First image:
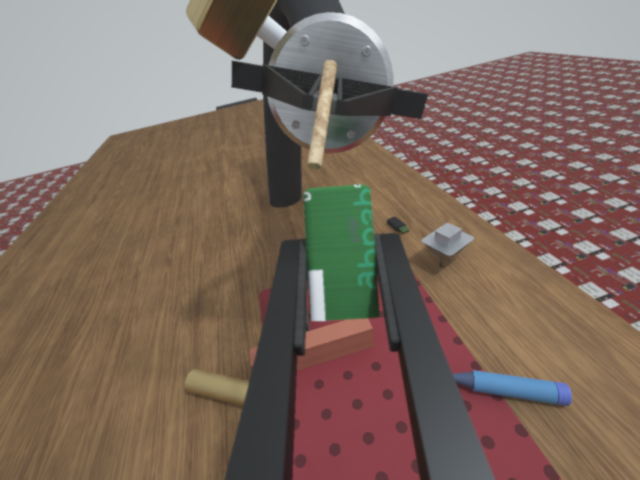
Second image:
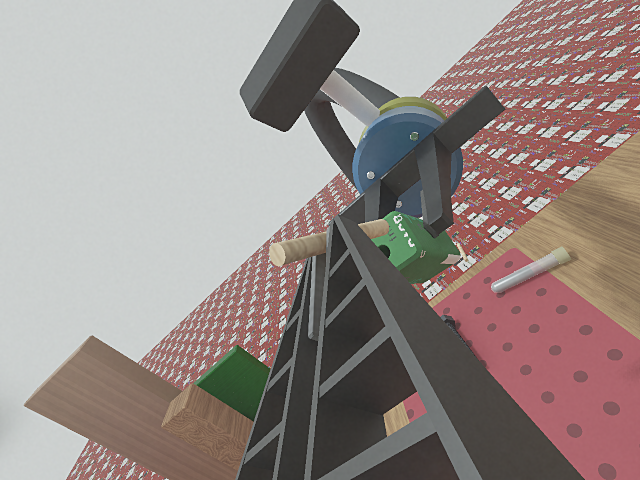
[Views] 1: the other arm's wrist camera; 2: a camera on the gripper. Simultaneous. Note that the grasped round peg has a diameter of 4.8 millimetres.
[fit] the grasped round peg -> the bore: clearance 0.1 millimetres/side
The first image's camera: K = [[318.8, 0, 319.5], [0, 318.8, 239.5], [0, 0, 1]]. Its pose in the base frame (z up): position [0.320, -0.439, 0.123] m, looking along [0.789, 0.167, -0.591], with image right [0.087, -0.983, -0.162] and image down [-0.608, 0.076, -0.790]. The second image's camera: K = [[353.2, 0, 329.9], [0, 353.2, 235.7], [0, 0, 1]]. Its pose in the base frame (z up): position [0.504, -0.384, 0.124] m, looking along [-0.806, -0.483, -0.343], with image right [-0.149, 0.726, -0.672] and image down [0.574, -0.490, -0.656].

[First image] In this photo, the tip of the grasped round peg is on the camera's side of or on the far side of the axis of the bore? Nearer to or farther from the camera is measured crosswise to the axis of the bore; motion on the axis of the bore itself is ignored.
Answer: camera's side
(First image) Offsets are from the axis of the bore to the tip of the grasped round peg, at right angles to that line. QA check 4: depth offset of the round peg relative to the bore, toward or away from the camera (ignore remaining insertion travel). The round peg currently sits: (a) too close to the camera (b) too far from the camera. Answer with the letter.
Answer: a
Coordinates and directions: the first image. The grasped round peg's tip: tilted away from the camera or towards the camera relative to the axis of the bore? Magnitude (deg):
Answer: towards, 9°
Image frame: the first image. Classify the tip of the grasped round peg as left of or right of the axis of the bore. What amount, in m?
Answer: left, 0.0075 m
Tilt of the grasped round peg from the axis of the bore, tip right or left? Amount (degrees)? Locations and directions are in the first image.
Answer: left, 11°
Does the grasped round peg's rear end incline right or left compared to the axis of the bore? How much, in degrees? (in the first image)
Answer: right, 11°
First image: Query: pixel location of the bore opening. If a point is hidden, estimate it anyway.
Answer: (338, 192)
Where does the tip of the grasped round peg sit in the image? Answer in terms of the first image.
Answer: (314, 166)
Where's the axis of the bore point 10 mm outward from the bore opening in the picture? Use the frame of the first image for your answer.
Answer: (336, 164)
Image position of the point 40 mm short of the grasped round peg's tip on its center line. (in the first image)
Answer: (330, 66)
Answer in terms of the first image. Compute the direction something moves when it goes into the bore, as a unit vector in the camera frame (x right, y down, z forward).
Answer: [0.06, 0.99, -0.11]
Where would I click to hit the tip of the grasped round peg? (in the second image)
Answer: (382, 227)
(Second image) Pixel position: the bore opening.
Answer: (382, 252)
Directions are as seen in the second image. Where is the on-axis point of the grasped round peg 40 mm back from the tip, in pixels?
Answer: (280, 253)
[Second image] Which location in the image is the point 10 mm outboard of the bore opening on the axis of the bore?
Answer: (366, 251)
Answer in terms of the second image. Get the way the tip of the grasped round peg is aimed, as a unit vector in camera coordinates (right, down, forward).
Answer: [0.63, -0.16, 0.76]
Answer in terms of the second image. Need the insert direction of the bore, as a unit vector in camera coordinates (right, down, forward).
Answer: [0.59, 0.08, 0.80]
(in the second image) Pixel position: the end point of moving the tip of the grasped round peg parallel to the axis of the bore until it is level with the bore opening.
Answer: (395, 230)
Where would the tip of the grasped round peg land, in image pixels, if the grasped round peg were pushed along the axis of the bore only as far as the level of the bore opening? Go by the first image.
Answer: (315, 192)
